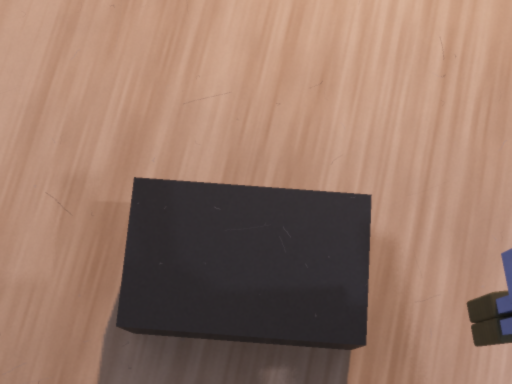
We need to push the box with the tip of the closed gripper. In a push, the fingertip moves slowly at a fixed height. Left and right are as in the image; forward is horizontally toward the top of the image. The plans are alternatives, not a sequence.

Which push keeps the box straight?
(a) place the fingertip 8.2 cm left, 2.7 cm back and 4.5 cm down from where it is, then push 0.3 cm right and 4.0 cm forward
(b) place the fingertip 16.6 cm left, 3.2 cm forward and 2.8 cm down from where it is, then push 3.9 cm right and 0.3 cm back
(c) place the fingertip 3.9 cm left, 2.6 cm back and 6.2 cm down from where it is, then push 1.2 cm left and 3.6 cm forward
(b)

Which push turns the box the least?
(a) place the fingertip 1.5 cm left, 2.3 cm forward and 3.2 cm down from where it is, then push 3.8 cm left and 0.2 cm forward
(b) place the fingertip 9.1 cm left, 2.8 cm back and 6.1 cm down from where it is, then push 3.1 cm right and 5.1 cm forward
(a)

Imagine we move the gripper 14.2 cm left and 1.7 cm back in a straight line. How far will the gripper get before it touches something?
All the way

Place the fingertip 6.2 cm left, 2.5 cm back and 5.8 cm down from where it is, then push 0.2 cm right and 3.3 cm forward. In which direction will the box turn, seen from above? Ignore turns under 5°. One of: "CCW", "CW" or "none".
CCW

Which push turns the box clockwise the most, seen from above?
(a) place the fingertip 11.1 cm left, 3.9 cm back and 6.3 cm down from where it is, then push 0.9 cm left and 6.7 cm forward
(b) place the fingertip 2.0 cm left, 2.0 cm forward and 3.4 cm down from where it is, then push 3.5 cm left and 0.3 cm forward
(a)
